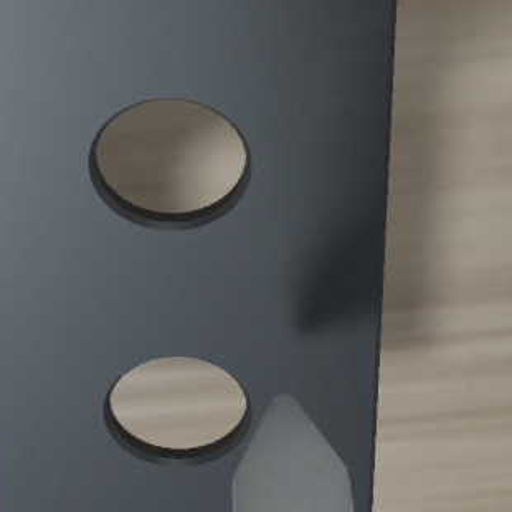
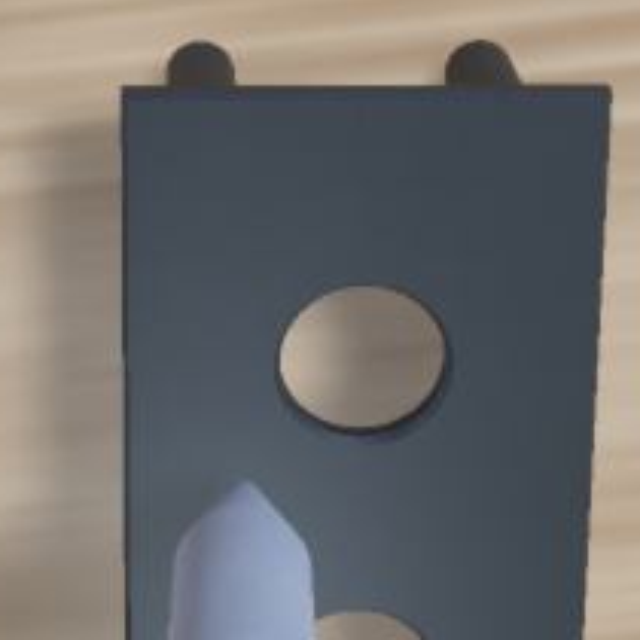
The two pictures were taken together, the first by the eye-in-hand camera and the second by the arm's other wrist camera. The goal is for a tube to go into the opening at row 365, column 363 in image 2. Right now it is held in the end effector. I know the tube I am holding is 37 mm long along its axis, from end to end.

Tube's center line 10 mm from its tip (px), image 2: [242, 599]

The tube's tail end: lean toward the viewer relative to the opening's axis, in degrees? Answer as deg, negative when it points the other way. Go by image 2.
1

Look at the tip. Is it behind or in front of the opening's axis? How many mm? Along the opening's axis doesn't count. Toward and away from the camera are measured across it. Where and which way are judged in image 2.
Behind, 4.9 mm

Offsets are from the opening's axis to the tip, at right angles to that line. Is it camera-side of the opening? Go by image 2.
No.
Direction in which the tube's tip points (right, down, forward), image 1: [-0.05, -0.45, 0.89]
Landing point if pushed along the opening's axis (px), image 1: [281, 355]
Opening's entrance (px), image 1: [177, 413]
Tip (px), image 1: [282, 403]

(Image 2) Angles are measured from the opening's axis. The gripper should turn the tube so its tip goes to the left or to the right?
So the tip goes to the left.
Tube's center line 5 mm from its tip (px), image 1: [288, 457]
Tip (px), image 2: [242, 495]
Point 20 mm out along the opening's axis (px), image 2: [405, 566]
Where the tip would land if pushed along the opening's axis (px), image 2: [238, 448]

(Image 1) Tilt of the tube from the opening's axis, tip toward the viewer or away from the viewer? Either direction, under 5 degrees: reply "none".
none
